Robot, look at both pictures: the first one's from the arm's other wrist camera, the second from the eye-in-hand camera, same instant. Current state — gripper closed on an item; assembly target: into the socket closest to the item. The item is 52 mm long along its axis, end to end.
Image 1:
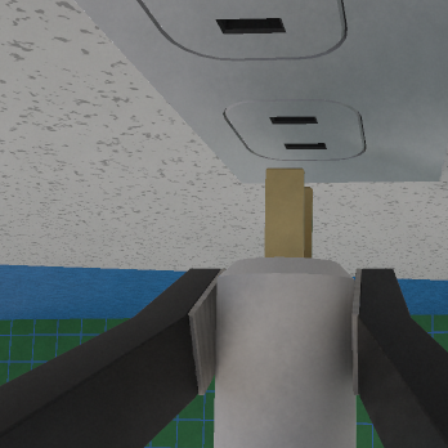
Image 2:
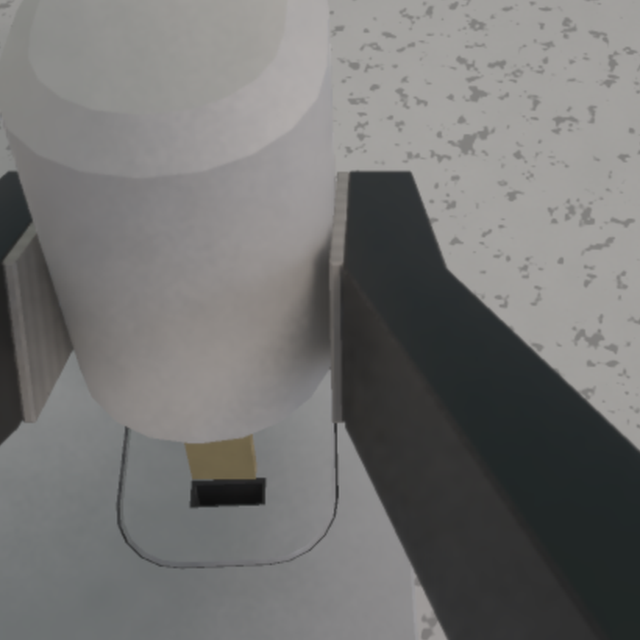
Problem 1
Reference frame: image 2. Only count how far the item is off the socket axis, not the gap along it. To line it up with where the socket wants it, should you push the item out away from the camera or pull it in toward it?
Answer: Push out
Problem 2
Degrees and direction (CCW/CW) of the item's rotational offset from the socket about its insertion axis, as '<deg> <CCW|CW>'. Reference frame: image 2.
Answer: 2 CW
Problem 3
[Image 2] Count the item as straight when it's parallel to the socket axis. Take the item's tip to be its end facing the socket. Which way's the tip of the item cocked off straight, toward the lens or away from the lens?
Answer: Toward
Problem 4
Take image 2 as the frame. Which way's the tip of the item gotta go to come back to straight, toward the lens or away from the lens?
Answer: Away
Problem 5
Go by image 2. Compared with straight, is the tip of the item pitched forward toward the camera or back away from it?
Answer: The tip is pitched forward toward the camera.
